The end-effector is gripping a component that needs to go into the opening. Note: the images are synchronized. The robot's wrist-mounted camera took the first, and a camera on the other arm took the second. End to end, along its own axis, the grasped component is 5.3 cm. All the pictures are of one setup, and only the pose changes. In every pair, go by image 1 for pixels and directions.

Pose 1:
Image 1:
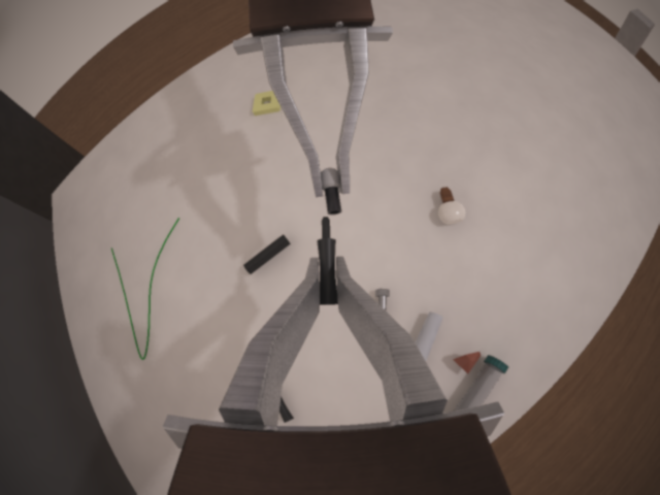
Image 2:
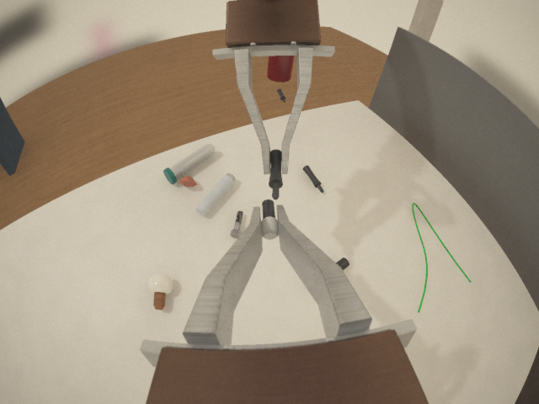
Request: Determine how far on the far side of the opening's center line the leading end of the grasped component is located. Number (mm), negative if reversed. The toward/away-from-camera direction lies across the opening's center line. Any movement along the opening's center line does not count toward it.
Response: -1.7
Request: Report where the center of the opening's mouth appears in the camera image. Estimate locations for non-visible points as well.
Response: (334, 212)
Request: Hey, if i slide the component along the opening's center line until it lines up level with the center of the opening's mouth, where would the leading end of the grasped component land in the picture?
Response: (324, 212)

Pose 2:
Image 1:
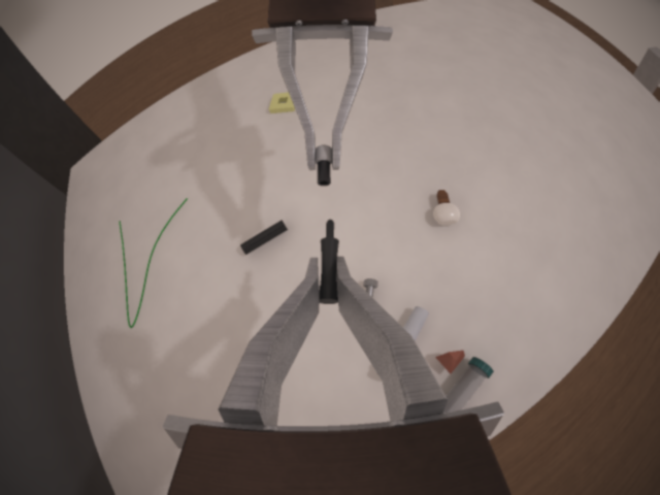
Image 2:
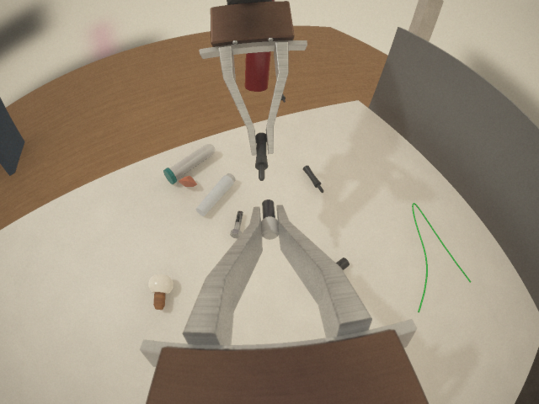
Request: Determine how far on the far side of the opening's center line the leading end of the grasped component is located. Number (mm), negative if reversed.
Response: 1.4
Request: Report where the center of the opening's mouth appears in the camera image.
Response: (324, 182)
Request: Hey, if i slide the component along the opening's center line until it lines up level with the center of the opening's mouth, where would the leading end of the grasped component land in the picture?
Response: (329, 183)
